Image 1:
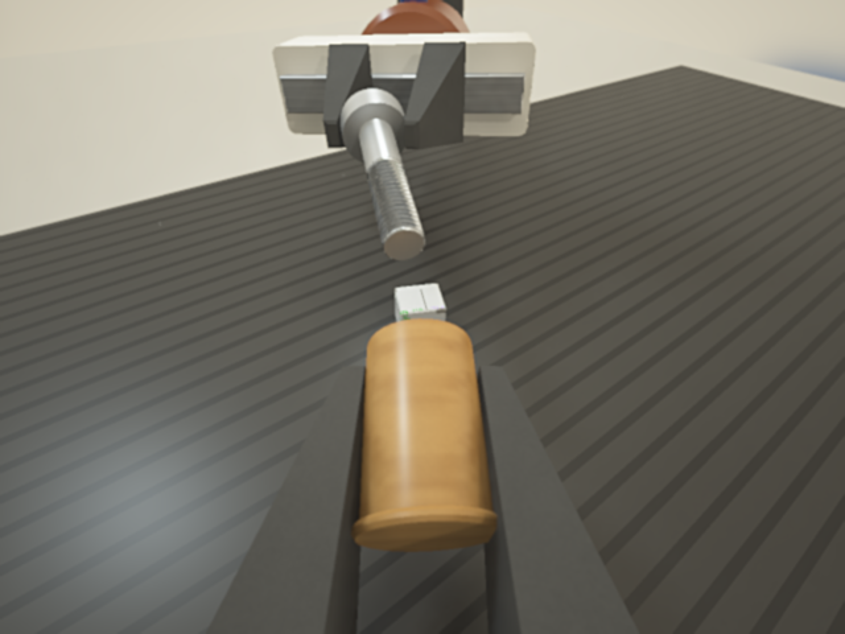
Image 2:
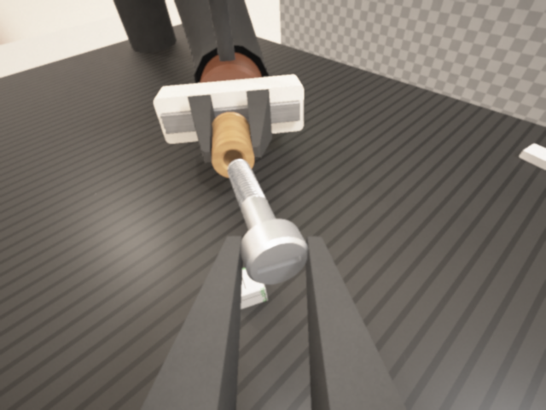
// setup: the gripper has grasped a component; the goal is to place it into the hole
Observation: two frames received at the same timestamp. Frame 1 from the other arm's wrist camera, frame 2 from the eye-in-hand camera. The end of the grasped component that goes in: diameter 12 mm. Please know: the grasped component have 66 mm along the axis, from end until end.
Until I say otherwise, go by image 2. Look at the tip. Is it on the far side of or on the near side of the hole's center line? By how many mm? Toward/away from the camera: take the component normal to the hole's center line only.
10.3 mm to the near side
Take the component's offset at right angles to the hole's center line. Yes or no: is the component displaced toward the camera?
Yes
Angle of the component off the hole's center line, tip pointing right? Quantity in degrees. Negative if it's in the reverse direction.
-9.1
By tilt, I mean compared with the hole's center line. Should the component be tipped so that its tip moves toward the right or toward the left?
Its tip should move toward the right.
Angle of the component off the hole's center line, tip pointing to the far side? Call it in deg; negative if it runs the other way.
1.2
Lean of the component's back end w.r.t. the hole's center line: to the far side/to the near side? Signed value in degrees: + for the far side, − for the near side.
-1.2
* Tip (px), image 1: (404, 245)
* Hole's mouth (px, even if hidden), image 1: (419, 350)
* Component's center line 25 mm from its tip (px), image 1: (389, 189)
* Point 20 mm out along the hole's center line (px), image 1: (416, 289)
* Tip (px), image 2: (238, 169)
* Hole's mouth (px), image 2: (233, 160)
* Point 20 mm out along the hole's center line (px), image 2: (234, 178)
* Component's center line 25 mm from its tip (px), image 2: (250, 196)
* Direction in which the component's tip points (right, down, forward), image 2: [-0.30, -0.59, 0.75]
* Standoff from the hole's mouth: 27.1 mm
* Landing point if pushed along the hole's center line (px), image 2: (235, 144)
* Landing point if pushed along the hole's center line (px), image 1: (406, 326)
